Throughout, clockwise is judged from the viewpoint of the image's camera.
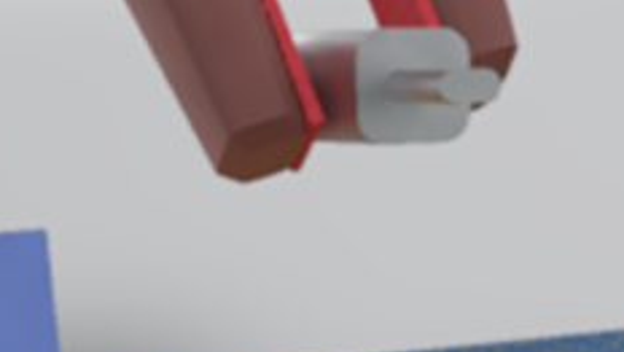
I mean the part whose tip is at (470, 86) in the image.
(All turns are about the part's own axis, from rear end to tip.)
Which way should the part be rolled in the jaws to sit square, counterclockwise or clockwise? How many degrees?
Counterclockwise, 15°
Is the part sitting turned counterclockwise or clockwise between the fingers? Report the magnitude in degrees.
Clockwise, 15°
